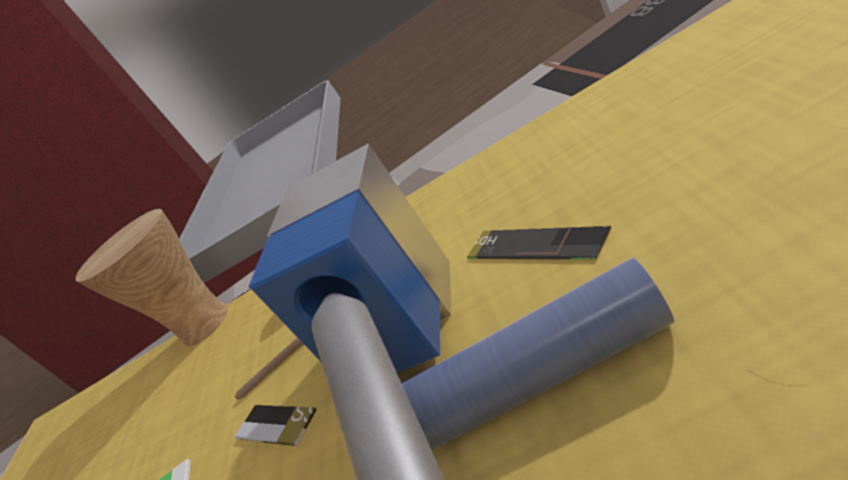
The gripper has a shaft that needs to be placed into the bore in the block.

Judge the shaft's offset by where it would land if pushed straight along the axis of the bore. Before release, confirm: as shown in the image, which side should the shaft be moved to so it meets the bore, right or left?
Left
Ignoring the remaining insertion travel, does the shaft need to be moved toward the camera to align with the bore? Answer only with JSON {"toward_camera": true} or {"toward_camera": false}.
{"toward_camera": false}
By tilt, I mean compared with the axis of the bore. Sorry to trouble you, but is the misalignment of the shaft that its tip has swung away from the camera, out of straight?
Yes
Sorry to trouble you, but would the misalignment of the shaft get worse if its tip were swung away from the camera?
Yes
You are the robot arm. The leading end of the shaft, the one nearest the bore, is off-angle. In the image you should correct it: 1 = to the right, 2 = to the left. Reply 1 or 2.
1
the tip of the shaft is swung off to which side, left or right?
left
